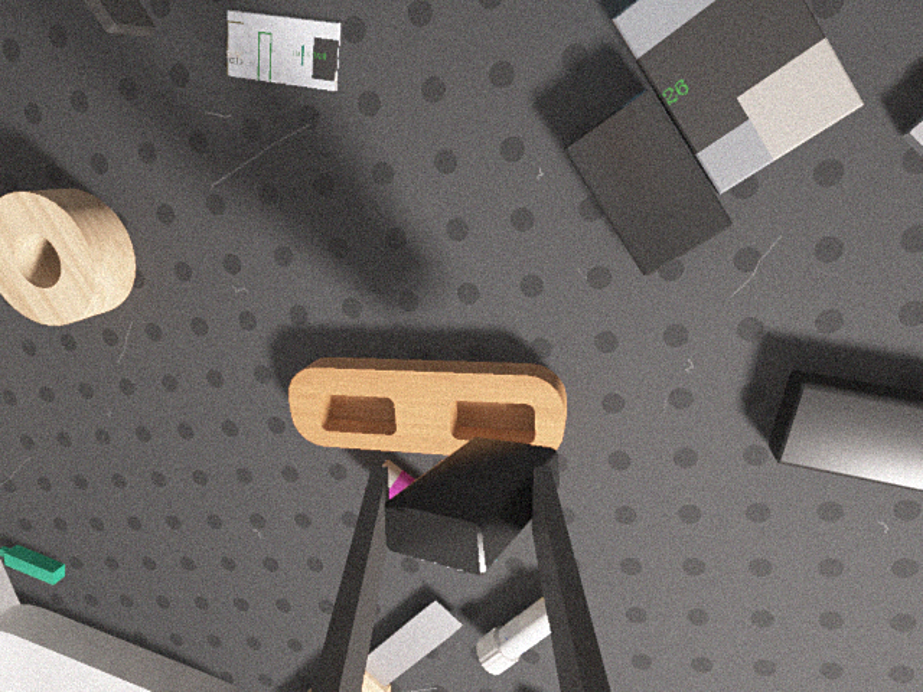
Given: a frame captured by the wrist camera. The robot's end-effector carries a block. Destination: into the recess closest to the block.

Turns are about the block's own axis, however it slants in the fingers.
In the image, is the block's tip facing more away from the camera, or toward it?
away
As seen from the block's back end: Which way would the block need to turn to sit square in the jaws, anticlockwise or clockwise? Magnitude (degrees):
6° clockwise
